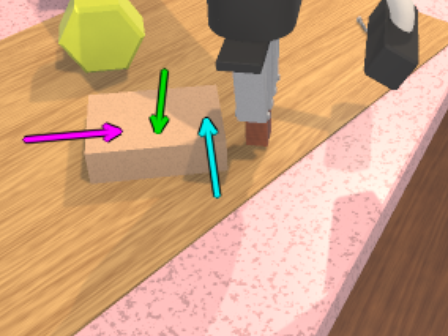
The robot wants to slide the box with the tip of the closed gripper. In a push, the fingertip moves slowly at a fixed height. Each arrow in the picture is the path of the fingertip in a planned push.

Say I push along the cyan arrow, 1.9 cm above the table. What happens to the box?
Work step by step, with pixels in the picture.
The push goes from (217, 195) to (206, 120).
In the picture, it goes mostly up.
The center of mass is at (156, 131). Projected to the push's height, it's at (155, 123).
The push's line passes right of the center of mass.
Pushing up, right of the center of mass, turns it counterclockwise.
Answer: It slides, and turns counterclockwise by about 35° (seen from above).
